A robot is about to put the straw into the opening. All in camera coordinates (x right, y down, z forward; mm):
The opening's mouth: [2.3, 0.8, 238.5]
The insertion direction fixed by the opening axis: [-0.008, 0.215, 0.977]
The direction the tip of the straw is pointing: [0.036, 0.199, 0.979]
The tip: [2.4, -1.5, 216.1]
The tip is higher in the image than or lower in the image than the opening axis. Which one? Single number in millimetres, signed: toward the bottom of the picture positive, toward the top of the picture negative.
3
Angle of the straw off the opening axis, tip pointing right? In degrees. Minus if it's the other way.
2
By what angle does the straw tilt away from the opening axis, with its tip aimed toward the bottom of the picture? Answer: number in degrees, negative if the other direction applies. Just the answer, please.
-1
